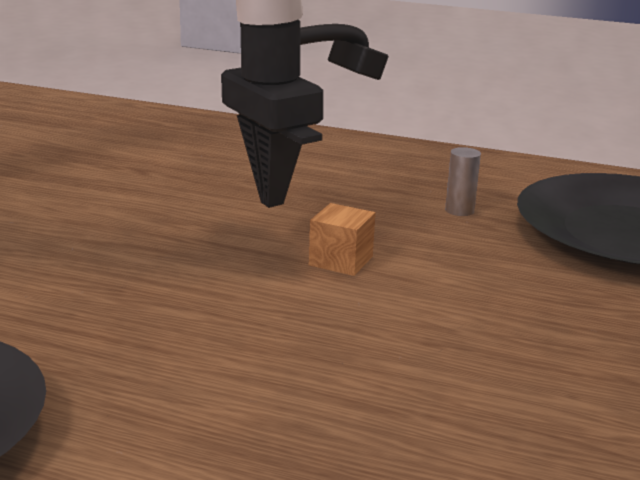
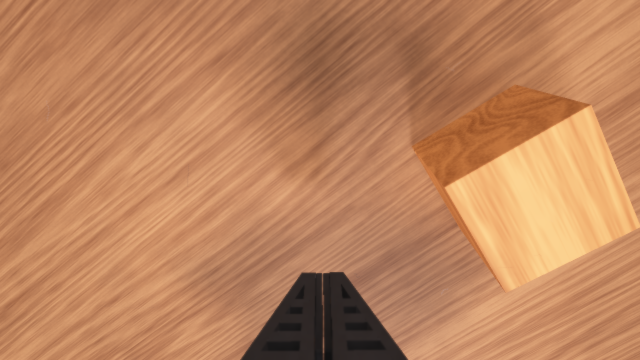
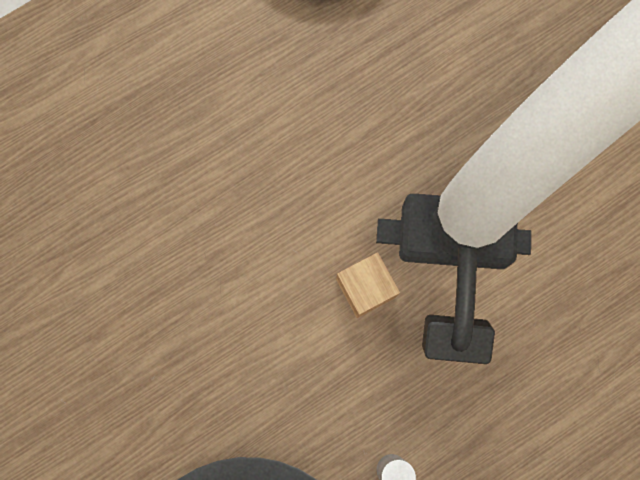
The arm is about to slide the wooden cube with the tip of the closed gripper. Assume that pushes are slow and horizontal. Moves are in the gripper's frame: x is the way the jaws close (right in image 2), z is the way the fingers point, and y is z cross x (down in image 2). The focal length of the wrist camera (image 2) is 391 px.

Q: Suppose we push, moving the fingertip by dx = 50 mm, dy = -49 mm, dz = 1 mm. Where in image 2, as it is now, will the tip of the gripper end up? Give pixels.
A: (499, 144)

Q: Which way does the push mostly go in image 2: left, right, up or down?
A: right

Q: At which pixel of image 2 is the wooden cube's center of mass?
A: (510, 181)

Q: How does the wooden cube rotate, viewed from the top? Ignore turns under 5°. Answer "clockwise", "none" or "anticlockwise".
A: clockwise

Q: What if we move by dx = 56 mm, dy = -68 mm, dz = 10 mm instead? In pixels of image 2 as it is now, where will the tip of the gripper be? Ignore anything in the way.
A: (518, 70)
